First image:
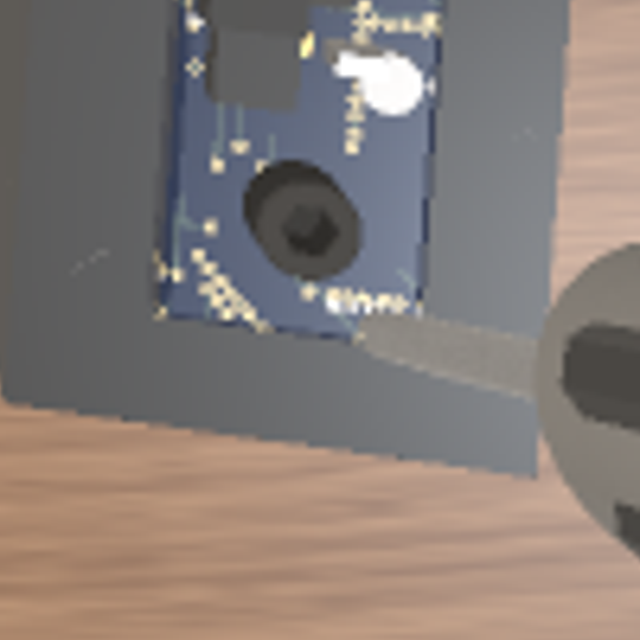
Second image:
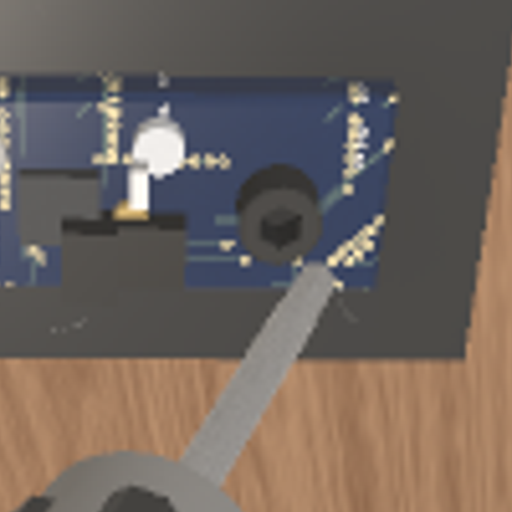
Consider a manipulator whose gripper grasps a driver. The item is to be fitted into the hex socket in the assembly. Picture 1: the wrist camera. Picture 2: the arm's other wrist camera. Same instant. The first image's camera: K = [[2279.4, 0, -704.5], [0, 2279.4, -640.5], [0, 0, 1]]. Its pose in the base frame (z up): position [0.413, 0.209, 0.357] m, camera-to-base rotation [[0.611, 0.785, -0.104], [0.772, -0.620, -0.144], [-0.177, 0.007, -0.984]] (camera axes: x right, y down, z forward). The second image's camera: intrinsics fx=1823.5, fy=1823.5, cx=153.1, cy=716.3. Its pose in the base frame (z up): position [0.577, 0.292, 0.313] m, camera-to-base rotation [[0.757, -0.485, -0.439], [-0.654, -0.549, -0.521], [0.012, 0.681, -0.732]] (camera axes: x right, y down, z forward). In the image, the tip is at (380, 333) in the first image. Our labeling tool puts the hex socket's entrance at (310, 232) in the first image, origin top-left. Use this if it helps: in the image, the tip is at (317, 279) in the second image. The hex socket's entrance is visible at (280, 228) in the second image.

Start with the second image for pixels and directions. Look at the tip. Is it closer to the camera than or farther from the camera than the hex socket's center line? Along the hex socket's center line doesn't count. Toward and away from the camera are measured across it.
closer
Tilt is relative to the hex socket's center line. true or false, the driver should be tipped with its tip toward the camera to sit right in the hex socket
true
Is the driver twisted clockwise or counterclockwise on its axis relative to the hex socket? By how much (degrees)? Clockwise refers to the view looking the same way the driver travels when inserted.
Can't tell exactly from this view: somewhere between 43 degrees clockwise and 12 degrees clockwise. A closer look or another angle would help.
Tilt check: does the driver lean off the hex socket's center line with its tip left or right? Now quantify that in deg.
right, 18 degrees
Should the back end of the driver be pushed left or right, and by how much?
Right, 18°
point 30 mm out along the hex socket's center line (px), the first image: (398, 363)
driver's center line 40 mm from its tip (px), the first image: (571, 378)
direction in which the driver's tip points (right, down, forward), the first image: [0.08, 0.32, 0.94]
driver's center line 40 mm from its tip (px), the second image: (213, 451)
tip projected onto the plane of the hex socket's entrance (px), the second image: (307, 210)
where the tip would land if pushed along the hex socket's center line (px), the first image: (333, 264)
